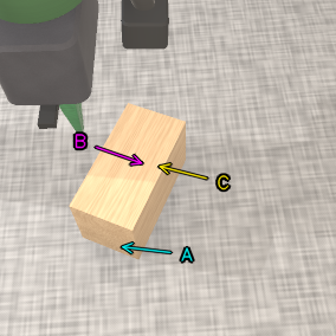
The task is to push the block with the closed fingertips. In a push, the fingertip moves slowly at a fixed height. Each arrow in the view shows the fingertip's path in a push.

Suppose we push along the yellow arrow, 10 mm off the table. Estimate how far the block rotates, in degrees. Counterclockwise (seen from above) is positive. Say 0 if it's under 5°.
20

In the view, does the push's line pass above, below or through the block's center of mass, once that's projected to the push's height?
Above it
